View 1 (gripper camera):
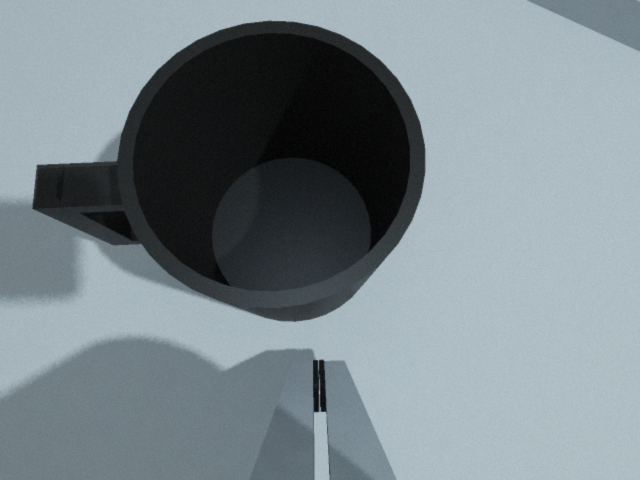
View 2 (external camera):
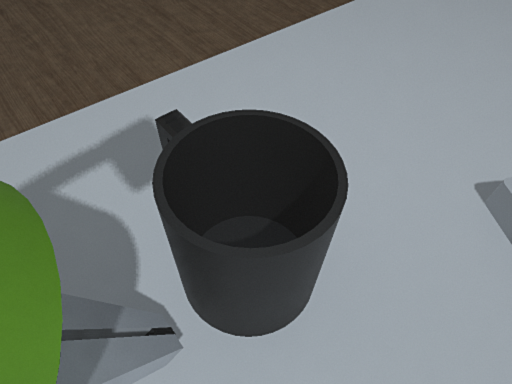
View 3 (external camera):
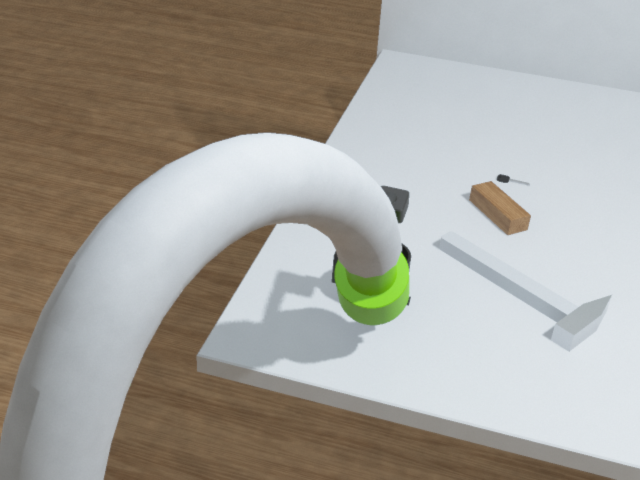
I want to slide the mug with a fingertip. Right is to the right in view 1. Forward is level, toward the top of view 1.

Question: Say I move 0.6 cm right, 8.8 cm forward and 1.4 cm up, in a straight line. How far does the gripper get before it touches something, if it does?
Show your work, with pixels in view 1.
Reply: Path of the gripper's tip: (318, 372) to (336, 119)
Height above the table: 1.5 cm to 2.9 cm
After 1.5 cm, a finger hits the mug at (309, 316).
Answer: About 1.5 cm
